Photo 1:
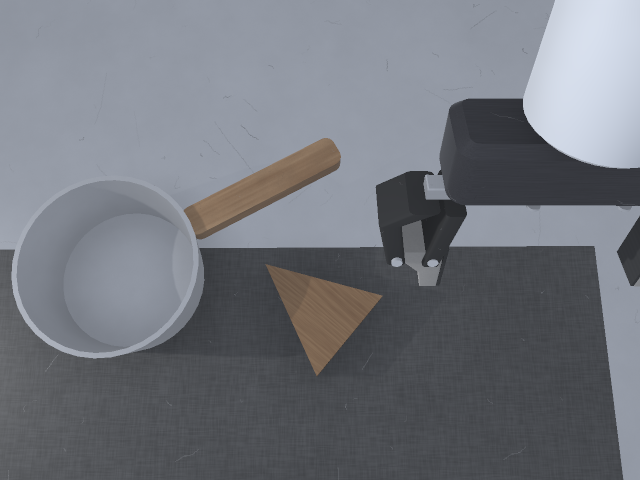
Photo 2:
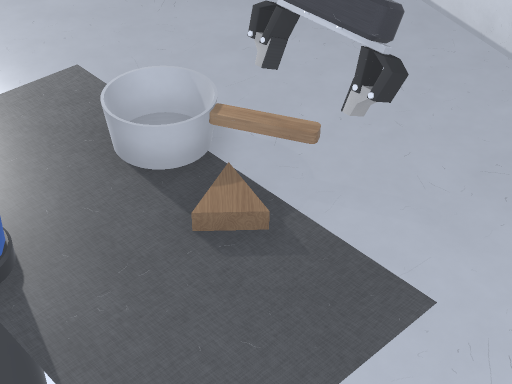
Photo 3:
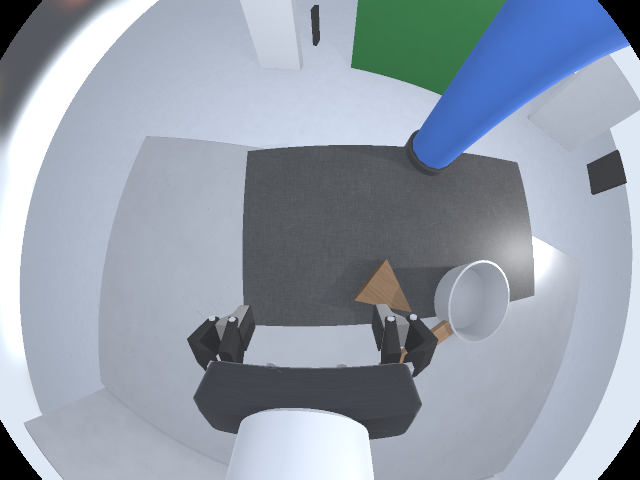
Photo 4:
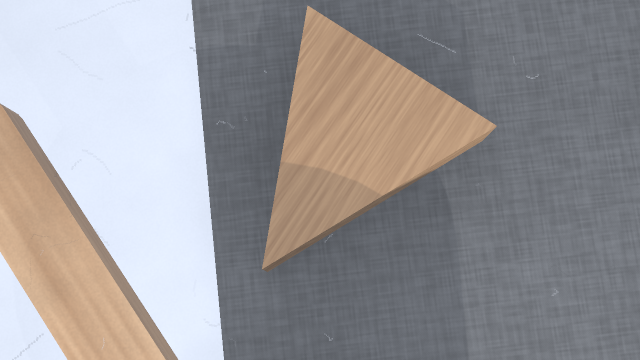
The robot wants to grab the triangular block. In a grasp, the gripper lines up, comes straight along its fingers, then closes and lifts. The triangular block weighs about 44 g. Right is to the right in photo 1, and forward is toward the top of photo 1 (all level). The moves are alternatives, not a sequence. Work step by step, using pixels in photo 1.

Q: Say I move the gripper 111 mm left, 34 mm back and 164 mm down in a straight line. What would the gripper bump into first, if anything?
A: Path of the gripper's tip: (529, 268) to (300, 360)
Height above the table: 188 mm to 24 mm
Nothing is in the way.
Answer: Nothing

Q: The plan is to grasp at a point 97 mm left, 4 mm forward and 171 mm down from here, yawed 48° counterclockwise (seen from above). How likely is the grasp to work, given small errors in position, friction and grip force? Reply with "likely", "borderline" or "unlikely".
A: Open fingertips: (280, 351) and (358, 266)
Their height above the table: 17 mm
Way in: clear.
The fingers overlap it by 12 mm from their tips.
Width at the pads: 55 mm
Once gripped, the pads press on it about 25° from head-on.
Weight: about 44 g
Center of mass: (321, 313)
The pads can hold that.
Answer: likely
